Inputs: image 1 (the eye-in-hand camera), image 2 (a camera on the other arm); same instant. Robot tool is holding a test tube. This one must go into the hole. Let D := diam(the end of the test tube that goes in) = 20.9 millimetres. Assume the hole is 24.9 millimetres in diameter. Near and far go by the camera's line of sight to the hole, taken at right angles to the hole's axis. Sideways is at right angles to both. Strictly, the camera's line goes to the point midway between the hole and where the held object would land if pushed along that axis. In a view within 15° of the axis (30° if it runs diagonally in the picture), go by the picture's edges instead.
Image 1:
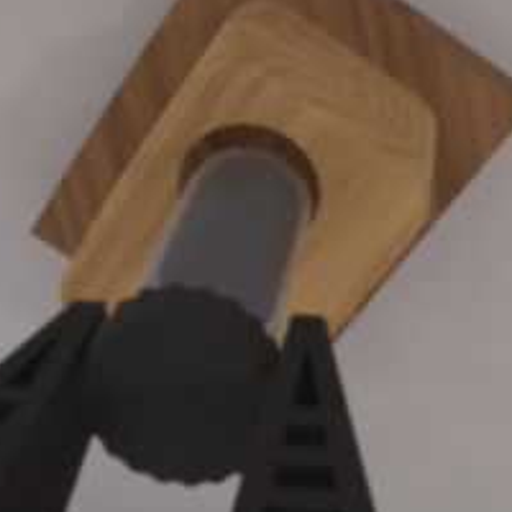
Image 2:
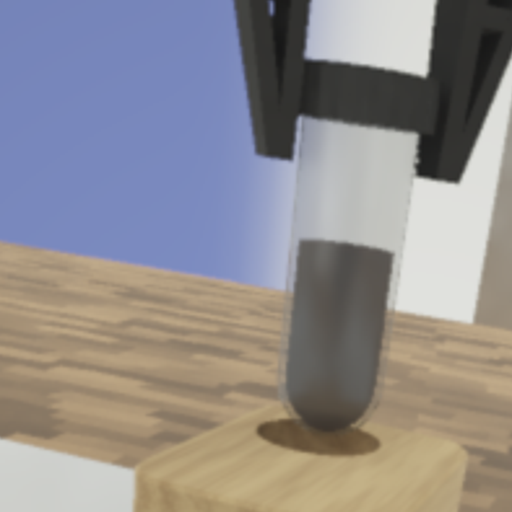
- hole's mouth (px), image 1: [248, 190]
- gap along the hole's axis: 0.3 mm
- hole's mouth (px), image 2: [318, 436]
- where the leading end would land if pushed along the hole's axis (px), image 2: [324, 434]

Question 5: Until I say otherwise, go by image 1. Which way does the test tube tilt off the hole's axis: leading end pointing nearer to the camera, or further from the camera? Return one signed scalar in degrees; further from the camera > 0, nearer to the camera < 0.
0

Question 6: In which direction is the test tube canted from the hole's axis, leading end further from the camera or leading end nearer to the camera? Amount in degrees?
0 degrees
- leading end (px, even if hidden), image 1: [256, 184]
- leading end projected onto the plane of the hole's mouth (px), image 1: [256, 183]

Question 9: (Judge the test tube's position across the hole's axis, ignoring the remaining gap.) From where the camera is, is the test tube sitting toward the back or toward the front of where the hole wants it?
front

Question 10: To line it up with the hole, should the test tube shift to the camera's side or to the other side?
the other side
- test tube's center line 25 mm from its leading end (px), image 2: [339, 305]
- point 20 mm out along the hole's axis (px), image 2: [330, 334]
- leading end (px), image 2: [324, 433]
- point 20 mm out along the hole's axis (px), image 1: [226, 247]

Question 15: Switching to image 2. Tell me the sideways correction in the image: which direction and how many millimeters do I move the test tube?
Left, 1.1 mm
